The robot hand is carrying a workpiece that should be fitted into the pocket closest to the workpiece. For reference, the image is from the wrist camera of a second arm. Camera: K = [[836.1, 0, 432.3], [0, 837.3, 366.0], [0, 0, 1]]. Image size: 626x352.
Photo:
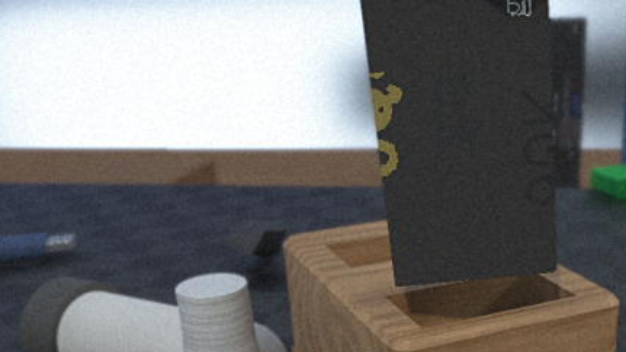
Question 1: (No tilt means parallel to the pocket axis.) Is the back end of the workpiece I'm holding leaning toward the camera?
Yes.

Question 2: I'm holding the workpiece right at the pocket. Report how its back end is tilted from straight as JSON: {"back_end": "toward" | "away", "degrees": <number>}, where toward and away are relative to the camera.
{"back_end": "toward", "degrees": 2}

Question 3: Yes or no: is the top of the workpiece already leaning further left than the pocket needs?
yes

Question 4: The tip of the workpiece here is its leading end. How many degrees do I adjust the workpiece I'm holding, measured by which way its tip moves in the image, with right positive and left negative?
-4°

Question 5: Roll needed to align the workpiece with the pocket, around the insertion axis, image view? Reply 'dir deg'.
ccw 25

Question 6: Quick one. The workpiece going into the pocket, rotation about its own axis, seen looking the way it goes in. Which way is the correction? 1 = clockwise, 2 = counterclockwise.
2

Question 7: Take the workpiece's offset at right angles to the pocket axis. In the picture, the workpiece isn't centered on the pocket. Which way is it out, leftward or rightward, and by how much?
Leftward, 1.2 mm

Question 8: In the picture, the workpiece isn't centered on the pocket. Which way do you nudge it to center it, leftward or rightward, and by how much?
Rightward, 1.2 mm
